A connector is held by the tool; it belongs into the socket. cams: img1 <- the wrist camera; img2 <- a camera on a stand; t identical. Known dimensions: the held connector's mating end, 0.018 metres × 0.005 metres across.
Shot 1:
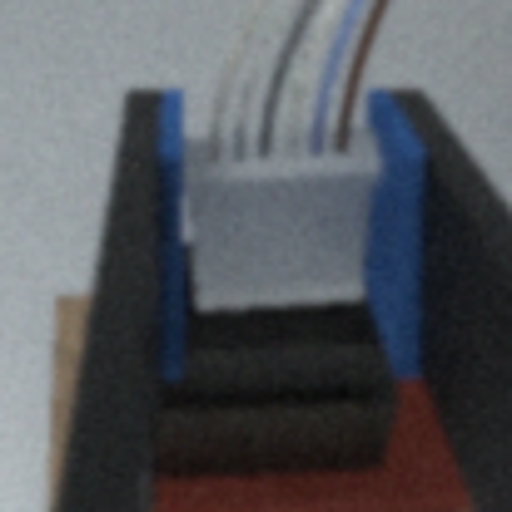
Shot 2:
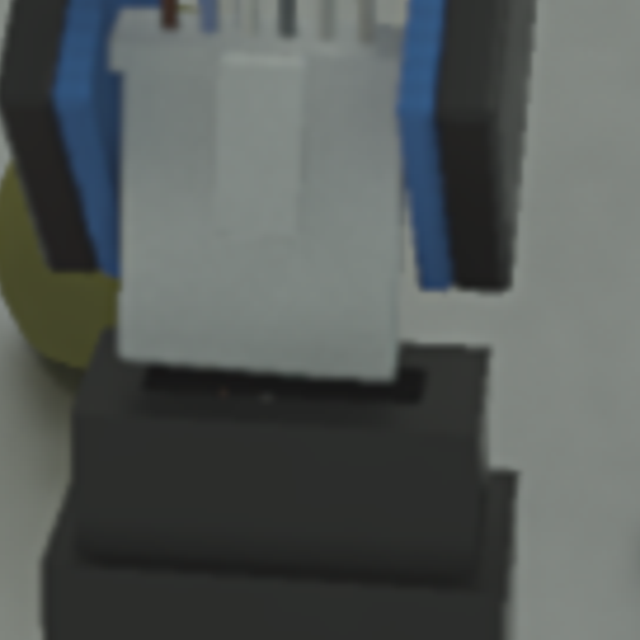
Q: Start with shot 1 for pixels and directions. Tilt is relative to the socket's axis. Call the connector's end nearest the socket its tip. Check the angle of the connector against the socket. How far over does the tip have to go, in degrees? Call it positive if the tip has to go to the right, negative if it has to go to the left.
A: -3°
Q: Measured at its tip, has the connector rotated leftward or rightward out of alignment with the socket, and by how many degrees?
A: Rightward, 3°
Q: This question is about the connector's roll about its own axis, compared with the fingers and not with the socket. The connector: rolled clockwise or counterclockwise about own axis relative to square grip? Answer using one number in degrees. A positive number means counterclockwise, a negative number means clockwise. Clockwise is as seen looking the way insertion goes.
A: 2
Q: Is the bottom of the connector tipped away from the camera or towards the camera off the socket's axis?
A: Towards
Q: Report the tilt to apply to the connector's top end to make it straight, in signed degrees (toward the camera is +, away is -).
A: +3°
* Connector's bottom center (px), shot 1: (277, 286)
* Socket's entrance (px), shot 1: (261, 291)
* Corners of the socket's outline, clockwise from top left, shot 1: (177, 271), (341, 265), (348, 310), (178, 317)
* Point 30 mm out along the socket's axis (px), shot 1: (272, 131)
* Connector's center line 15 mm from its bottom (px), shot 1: (277, 204)
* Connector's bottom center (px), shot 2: (258, 354)
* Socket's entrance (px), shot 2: (284, 379)
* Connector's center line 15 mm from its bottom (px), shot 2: (264, 151)
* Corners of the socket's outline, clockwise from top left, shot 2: (151, 354), (428, 368), (422, 404), (139, 390)
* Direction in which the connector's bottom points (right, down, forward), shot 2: [0.02, 0.90, 0.45]
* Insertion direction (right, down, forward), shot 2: [0.04, 0.92, 0.38]
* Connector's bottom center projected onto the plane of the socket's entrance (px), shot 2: (259, 375)
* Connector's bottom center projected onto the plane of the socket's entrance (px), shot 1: (276, 293)
